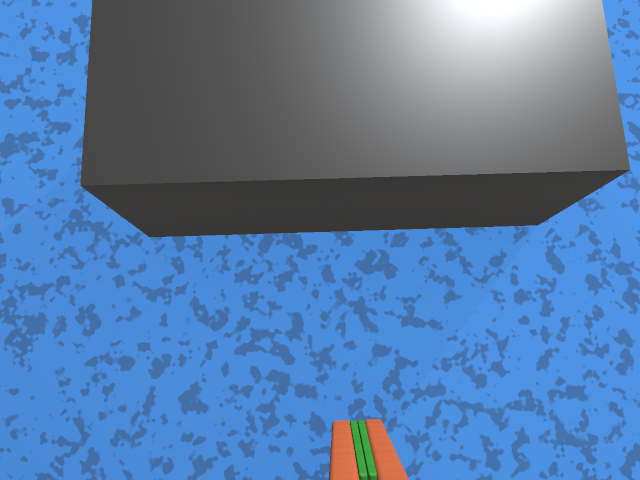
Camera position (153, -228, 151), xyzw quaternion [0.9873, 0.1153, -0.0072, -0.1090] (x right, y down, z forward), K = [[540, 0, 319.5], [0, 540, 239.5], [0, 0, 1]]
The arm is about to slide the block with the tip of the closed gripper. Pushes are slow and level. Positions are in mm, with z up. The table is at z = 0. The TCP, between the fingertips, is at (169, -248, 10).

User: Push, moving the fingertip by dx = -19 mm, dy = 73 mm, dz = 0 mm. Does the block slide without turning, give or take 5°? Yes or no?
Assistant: Yes

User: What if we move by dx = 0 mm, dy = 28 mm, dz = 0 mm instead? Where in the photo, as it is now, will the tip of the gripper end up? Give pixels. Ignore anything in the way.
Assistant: (382, 346)
